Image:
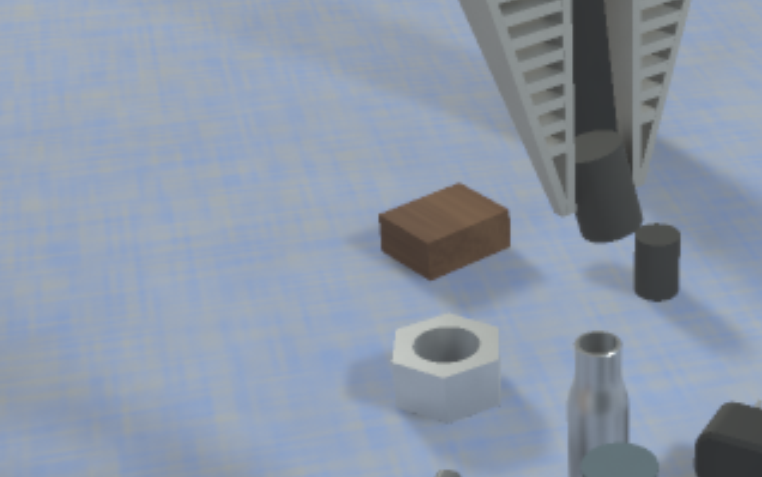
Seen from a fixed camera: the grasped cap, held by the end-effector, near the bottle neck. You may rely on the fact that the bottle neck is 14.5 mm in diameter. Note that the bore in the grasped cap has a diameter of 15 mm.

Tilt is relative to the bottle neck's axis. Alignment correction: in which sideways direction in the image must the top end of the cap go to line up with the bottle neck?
Right

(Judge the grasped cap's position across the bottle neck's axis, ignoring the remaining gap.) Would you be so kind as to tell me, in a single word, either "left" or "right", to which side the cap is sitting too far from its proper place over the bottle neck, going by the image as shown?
right

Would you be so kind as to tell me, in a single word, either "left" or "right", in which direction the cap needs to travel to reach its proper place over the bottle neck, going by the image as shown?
left

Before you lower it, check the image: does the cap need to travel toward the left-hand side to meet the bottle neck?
Yes
